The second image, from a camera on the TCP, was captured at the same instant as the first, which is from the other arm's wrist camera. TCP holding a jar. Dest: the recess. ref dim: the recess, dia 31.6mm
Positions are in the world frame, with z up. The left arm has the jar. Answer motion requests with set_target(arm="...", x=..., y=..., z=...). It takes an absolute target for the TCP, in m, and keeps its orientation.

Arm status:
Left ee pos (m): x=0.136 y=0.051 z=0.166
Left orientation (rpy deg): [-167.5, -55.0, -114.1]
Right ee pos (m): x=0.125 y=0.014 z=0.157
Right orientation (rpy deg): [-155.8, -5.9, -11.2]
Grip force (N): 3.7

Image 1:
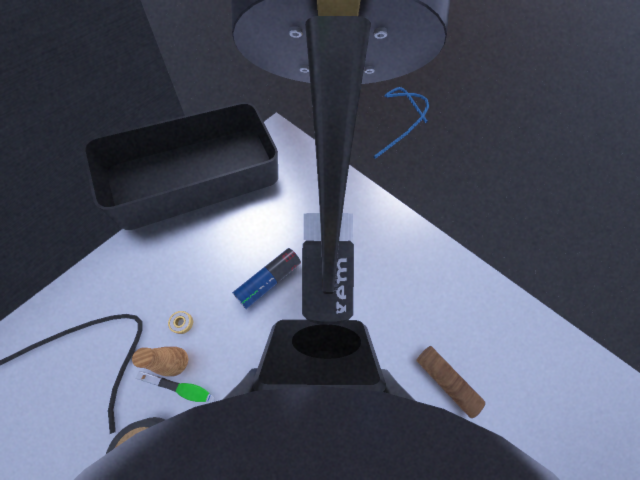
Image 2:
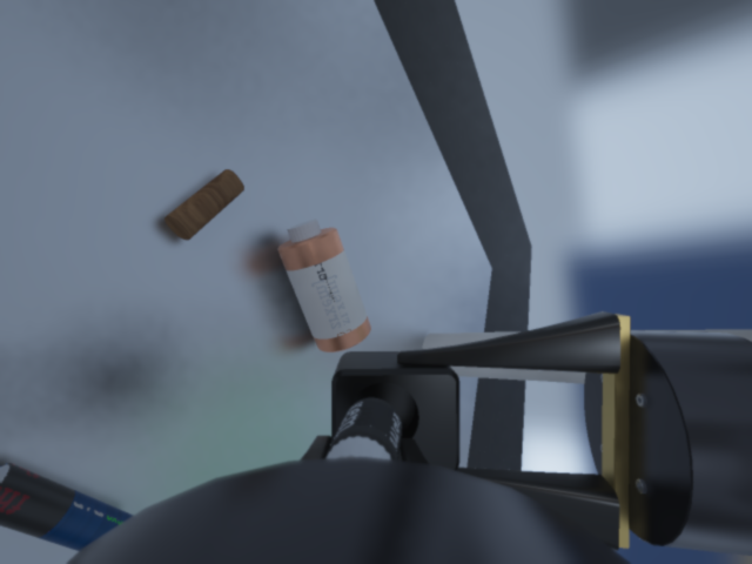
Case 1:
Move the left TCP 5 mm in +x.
set_target(arm="left", x=0.141, y=0.051, z=0.166)
